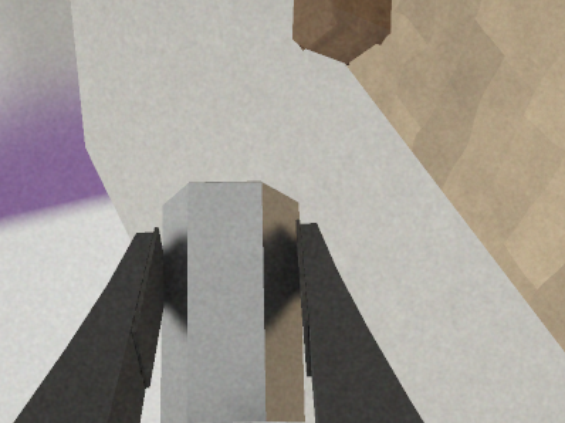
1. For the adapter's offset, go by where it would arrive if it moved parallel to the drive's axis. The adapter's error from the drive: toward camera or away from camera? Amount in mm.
Away from camera, 19.3 mm.
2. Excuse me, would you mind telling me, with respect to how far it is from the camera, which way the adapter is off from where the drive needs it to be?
Too far from the camera
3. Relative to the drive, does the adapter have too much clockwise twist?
No.
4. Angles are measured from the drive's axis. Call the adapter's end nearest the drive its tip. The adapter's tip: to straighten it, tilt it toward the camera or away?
Toward, by 2°.
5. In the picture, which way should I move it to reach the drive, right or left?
right
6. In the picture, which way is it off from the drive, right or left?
left
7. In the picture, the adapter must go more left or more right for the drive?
More right
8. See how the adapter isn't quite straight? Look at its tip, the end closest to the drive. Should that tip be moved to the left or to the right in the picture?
Right
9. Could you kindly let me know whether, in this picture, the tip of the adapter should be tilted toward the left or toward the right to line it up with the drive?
The tip should be tilted toward the right.
